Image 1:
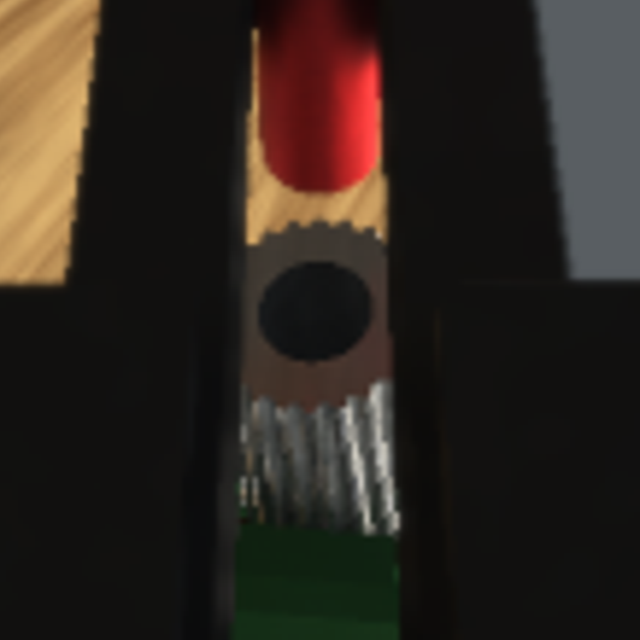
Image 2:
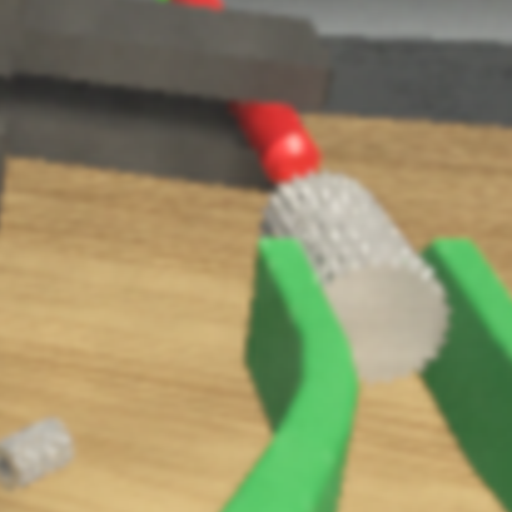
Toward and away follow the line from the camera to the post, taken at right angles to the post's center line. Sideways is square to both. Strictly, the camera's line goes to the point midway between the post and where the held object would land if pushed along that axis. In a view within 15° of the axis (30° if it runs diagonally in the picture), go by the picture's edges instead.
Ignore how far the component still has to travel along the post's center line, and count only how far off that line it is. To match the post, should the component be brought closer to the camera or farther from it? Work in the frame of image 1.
Farther
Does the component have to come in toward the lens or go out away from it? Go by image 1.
out
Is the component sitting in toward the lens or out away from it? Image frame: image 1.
in
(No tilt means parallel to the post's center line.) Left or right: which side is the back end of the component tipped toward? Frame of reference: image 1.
Right
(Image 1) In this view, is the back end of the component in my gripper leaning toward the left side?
No
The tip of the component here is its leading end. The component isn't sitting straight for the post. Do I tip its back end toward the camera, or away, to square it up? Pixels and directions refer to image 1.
Away
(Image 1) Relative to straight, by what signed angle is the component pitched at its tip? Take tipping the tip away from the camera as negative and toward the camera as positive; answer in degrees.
-3°
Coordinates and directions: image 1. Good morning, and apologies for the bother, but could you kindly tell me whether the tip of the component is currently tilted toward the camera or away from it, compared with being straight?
Away
